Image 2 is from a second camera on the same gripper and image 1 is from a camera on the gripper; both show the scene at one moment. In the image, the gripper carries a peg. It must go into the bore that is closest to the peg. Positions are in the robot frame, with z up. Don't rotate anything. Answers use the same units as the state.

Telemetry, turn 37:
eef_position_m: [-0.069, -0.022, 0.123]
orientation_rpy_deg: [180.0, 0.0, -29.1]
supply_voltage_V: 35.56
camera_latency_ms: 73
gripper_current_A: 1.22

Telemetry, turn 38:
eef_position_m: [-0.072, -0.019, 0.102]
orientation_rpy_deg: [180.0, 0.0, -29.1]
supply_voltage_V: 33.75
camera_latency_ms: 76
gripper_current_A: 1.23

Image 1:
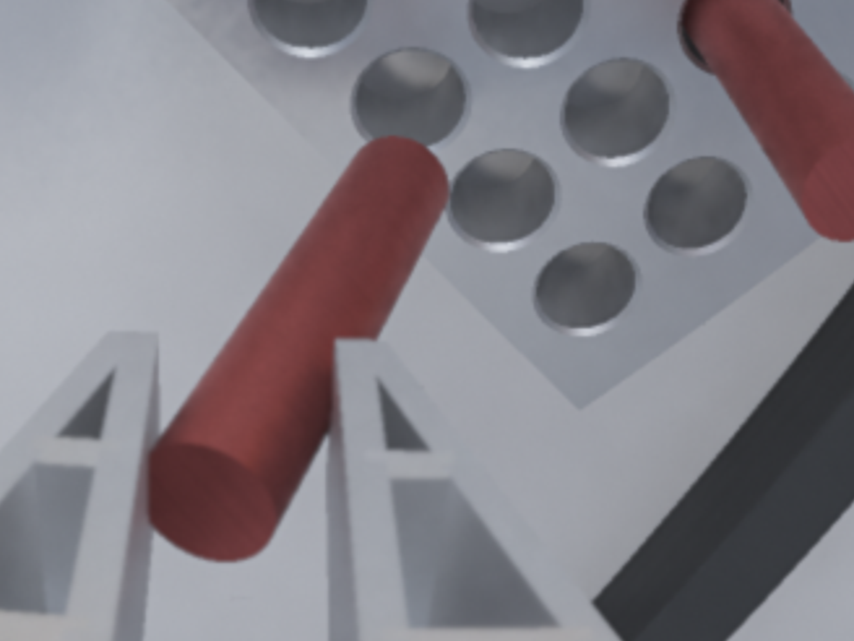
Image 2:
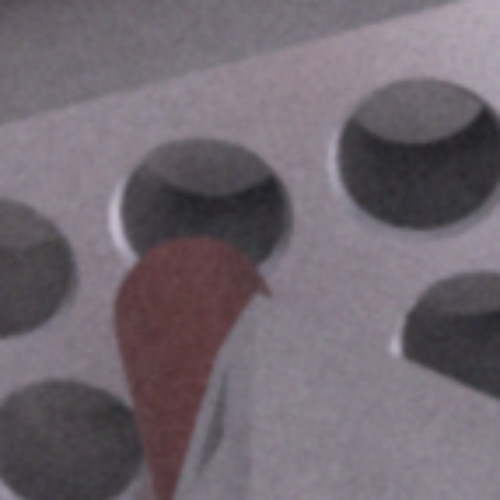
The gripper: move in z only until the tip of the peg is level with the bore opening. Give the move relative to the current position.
[0.000, 0.000, -0.020]

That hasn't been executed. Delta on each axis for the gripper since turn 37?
[-0.003, 0.003, -0.021]
